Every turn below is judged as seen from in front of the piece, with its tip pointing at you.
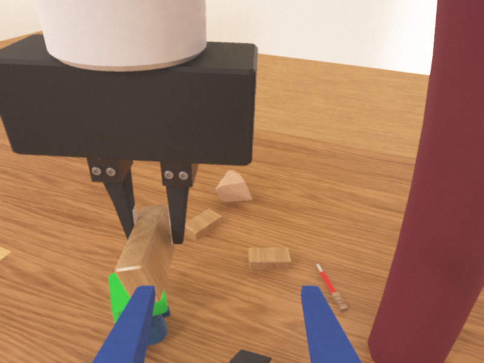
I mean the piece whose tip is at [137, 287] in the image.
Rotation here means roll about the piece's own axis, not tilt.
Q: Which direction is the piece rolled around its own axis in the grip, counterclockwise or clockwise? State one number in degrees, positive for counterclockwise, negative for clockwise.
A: 15
